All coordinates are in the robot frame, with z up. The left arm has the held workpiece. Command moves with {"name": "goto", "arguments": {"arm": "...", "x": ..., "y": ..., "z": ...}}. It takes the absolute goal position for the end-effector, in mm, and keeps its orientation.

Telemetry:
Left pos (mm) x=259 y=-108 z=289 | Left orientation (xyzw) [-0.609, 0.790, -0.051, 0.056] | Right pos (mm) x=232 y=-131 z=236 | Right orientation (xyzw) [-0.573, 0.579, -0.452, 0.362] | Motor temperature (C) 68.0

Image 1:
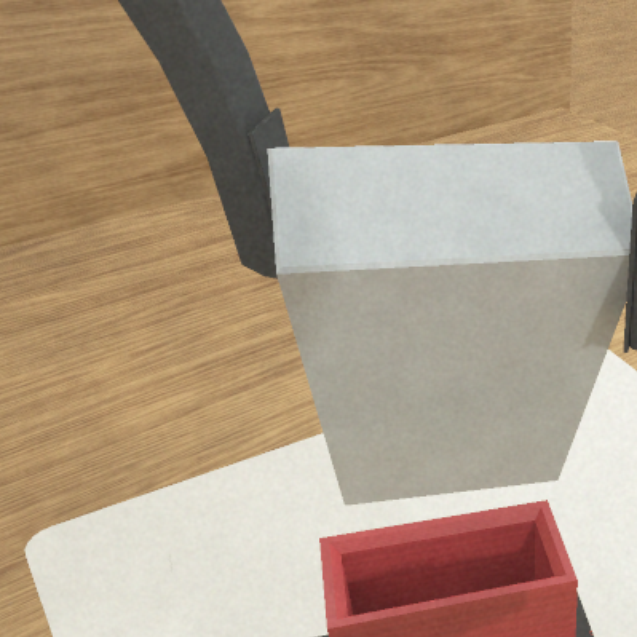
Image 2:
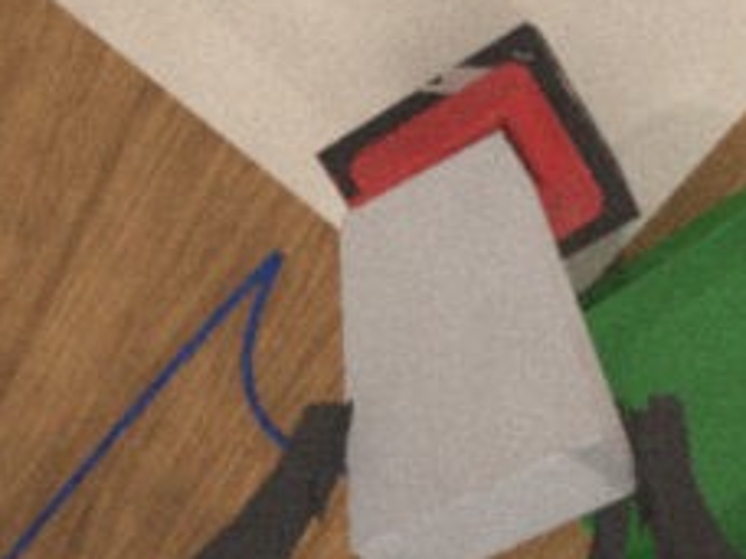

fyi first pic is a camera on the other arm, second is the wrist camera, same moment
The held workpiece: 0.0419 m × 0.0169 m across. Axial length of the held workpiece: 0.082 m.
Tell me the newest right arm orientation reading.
[-0.573, 0.579, -0.452, 0.362]
